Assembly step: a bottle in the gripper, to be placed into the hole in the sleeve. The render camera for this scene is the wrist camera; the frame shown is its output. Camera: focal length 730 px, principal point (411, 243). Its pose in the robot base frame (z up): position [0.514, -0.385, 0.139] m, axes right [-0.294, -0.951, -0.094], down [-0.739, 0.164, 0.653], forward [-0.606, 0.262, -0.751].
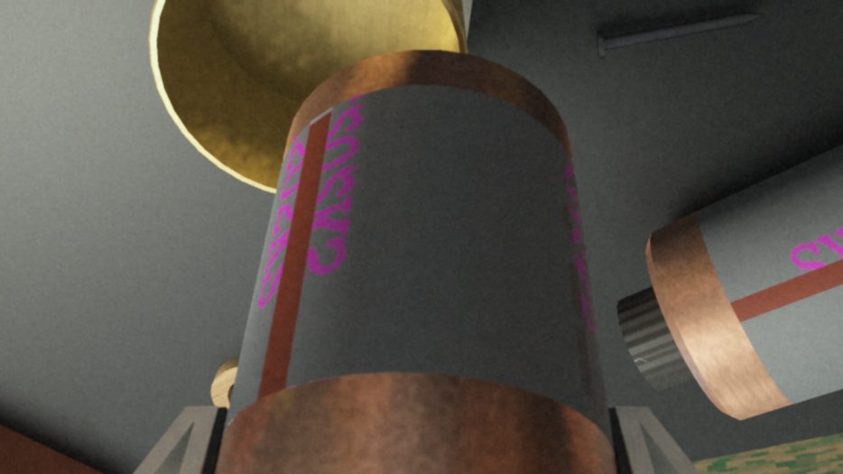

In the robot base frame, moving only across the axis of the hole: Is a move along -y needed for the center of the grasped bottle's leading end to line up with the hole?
no
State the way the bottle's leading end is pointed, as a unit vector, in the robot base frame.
[0.18, 0.00, -0.98]
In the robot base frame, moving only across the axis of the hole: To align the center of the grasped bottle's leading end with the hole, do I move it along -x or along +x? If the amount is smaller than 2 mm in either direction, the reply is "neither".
+x
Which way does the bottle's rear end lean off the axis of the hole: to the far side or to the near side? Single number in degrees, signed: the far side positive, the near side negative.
9
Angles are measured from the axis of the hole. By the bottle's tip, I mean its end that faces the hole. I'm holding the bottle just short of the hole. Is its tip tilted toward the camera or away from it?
Toward the camera.
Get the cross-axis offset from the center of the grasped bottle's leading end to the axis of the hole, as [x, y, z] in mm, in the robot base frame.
[15.3, 15.0, 1.8]
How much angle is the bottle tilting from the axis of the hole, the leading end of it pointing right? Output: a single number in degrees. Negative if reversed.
1
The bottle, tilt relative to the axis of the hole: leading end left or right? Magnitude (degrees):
right, 1°
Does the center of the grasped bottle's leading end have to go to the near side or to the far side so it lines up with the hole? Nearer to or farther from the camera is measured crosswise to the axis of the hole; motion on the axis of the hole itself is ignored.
near side
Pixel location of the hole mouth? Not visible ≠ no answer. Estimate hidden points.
(310, 76)
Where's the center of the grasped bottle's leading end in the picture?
(428, 158)
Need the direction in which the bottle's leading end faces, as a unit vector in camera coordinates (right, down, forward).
[0.04, -0.77, 0.63]
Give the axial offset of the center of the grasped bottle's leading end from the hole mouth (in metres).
0.0079 m
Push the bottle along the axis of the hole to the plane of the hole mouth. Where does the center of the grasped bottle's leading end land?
(427, 131)
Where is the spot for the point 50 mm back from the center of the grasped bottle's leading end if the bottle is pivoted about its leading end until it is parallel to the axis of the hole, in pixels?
(433, 420)
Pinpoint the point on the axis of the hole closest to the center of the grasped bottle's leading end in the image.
(304, 102)
